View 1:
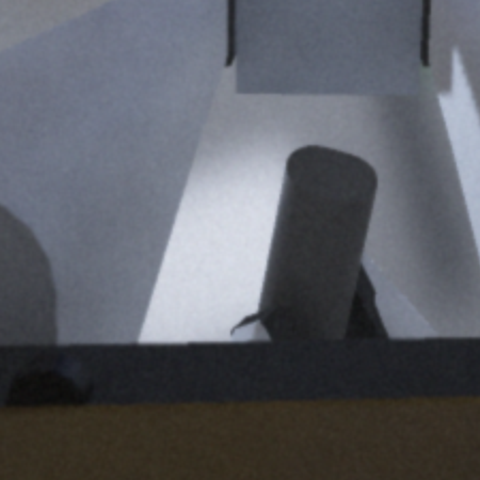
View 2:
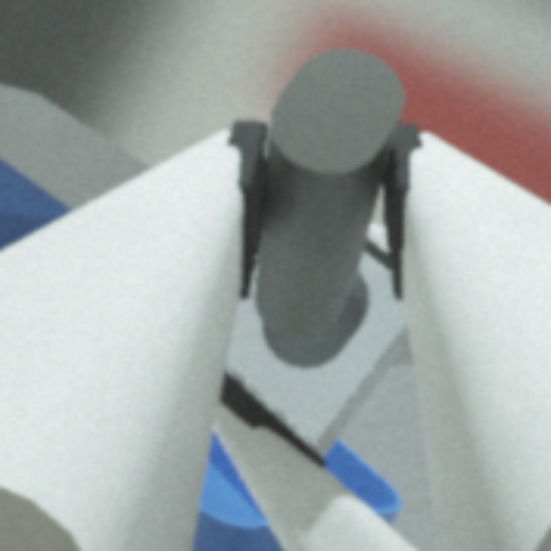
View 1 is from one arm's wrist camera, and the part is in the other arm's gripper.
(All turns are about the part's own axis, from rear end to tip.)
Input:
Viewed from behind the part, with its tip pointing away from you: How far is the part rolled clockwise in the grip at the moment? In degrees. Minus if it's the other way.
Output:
+27
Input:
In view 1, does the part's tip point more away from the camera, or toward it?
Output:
toward
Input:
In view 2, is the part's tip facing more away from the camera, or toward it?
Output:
away
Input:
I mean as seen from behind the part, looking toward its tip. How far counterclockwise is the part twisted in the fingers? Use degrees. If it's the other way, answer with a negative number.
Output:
-27
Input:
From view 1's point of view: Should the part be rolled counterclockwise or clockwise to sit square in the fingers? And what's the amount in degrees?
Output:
clockwise, 27°
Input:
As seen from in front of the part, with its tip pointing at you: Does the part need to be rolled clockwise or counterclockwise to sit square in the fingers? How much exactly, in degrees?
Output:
clockwise, 27°
